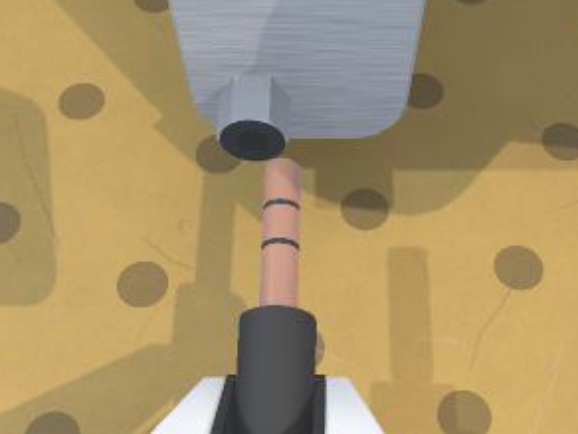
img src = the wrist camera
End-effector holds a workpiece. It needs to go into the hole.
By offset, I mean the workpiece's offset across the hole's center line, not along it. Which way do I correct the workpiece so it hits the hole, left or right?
left
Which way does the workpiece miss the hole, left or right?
right
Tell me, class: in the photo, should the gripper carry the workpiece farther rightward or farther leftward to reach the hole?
It should carry it farther leftward.
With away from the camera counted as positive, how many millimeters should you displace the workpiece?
6.1 mm
